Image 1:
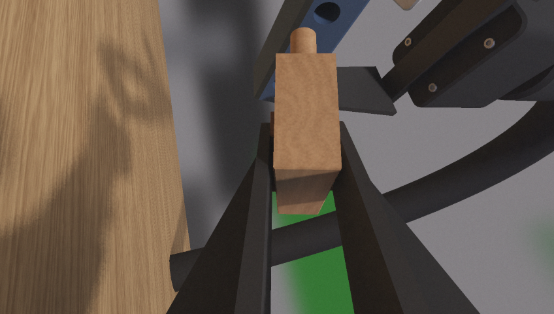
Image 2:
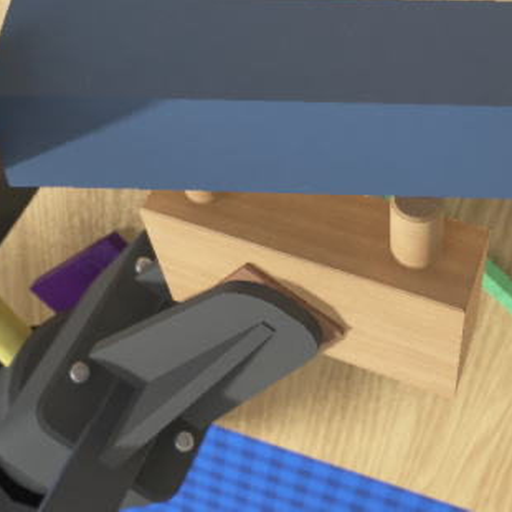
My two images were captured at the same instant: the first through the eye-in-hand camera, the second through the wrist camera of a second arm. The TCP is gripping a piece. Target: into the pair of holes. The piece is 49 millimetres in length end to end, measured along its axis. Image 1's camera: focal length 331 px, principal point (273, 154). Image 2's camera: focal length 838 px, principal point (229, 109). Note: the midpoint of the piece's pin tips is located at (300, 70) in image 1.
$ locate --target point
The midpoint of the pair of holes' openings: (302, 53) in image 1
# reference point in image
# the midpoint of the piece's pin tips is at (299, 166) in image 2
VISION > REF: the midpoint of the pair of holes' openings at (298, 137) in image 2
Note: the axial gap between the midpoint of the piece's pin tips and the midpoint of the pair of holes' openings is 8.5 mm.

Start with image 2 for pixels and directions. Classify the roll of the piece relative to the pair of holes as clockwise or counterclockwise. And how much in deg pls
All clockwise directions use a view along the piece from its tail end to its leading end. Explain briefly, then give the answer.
Across its leading end, its midline runs from (173, 132) to (443, 205)
Matched to the pair of holes, that would run from (158, 174) to (447, 157)
So it's rolled about 23° counterclockwise
=> 23 deg counterclockwise
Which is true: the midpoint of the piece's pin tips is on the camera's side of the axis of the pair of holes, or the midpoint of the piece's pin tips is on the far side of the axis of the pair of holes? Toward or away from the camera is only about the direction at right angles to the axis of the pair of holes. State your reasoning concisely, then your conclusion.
Image 2: leading end at (299, 166), pair of holes at (298, 137)
Image 1: leading end at (300, 70), pair of holes at (302, 53)
Let g be the gap along the axis, d the offset away from image 2's camera, and s the offset to the right in image 2
s ≈ 0.6 mm
In image 2 it looks 4.7 mm out along the axis: 0.65 g - 0.76 d = 4.7
In image 1 it looks -1.3 mm across the axis (right is positive): -0.91 d - 0.42 s = -1.3
Solving: g = 8.6 mm, d = 1.2 mm
=> Far side
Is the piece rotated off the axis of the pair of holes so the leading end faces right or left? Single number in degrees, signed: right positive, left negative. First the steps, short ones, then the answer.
Leading end at (299, 166)
30 mm back along its center line: (312, 263)
If it were straight, that would be at (291, 264)
The difference has a component of 21.1 px right
At about 5.28 px/mm, that's 21.1 / 5.28 = 4.0 mm
Its tail end leans asin(4.0 / 30) = 8° that way, so its leading end points left
=> -8
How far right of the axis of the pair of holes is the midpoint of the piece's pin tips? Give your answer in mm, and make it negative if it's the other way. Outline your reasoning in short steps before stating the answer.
Leading end at (299, 166), pair of holes at (298, 137)
Gap along the axis ≈ 8.5 mm
Pushed straight in, it lands at (302, 132)
Its miss has a component of 3.6 px right
Scale that way ≈ 6.43 px/mm
Offset = 3.6 / 6.43 = 0.6 mm
=> 0.6
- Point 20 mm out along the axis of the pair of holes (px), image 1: (306, 94)
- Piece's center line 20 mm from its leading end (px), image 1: (300, 117)
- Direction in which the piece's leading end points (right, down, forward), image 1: [0.02, -0.94, 0.35]
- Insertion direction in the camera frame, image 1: [-0.03, -0.89, 0.46]
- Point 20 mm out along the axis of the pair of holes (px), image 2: (292, 212)
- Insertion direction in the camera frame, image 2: [-0.01, -0.67, -0.74]
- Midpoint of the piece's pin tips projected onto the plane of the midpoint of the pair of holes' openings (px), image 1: (298, 53)
